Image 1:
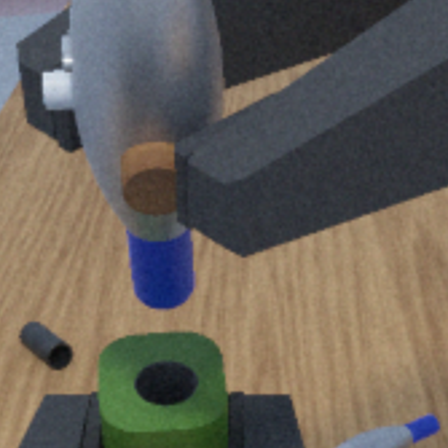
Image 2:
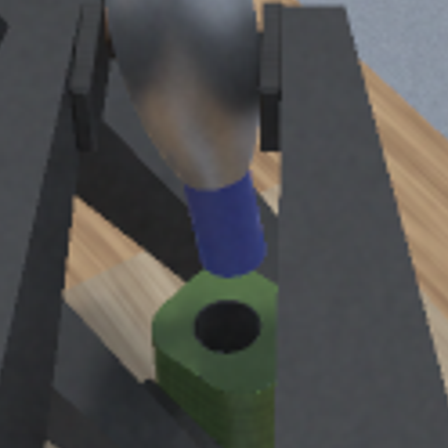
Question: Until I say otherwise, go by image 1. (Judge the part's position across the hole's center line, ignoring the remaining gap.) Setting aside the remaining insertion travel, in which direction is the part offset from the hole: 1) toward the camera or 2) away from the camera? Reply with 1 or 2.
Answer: 2

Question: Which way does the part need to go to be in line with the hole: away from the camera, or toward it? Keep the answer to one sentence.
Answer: It needs to go toward the camera.

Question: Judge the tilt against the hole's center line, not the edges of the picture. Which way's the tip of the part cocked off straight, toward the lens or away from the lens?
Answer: Away
